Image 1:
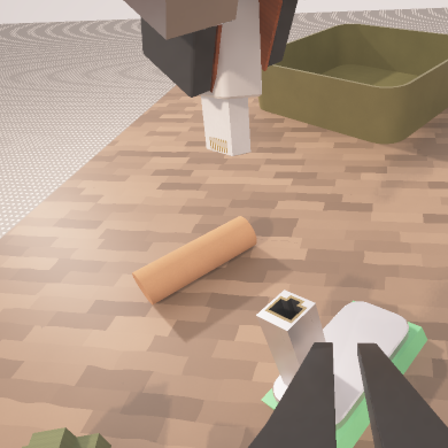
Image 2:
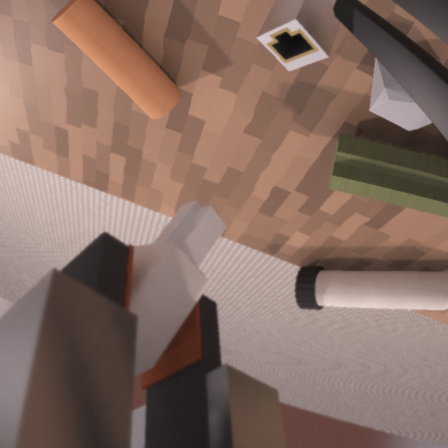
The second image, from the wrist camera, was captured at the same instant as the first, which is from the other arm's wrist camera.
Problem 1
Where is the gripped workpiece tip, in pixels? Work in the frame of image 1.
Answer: x=228, y=151
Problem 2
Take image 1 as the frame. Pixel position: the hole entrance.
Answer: x=285, y=309
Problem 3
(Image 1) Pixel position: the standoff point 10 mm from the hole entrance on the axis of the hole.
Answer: x=279, y=289
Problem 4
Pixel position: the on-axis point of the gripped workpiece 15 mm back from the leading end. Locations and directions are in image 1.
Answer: x=224, y=94
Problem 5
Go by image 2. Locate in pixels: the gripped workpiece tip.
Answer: x=203, y=218
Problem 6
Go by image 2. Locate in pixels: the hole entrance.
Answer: x=292, y=46
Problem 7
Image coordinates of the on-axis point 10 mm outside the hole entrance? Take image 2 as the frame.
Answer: x=282, y=69
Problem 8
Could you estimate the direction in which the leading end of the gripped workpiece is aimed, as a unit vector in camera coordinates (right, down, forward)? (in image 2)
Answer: [0.53, -0.70, 0.47]
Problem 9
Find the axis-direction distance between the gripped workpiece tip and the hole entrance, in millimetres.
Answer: 61.1
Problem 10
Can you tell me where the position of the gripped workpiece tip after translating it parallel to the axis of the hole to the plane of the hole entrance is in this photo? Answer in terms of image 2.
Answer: x=281, y=47
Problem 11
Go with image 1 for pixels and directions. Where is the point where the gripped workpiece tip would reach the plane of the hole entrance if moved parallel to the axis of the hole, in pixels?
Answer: x=281, y=304
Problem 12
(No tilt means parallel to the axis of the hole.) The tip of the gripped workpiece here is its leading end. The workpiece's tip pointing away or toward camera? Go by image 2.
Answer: away
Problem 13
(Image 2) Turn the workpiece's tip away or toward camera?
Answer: toward
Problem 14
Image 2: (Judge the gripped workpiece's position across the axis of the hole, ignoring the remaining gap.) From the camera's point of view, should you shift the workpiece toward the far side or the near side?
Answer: The near side
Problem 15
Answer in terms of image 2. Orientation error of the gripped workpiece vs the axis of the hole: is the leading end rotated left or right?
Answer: Right
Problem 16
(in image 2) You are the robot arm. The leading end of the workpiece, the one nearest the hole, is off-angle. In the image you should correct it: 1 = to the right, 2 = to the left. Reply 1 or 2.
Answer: 2
